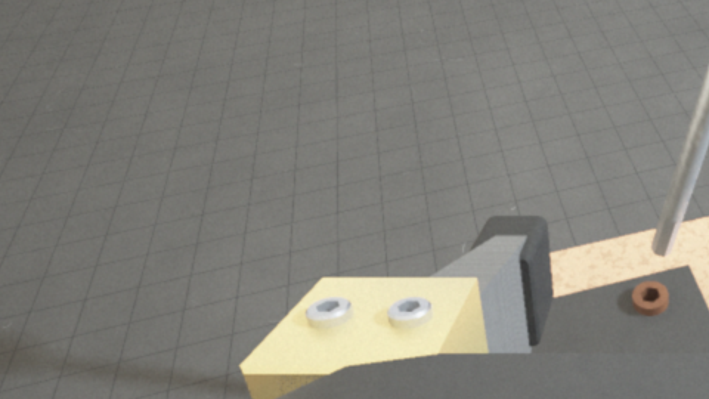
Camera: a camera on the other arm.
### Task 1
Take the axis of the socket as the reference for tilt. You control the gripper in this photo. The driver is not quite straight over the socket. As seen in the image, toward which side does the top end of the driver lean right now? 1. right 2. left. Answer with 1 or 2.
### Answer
1
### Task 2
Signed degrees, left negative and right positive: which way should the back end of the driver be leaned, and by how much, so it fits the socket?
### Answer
-16°
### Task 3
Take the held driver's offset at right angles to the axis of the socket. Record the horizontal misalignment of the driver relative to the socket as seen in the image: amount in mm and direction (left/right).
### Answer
2.7 mm right
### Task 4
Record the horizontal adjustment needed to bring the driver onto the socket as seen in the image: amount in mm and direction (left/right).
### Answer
2.7 mm left
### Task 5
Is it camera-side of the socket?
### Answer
Yes.
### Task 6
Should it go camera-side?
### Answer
No.
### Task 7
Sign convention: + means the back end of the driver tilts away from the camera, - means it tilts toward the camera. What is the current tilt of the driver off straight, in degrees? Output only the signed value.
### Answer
+6
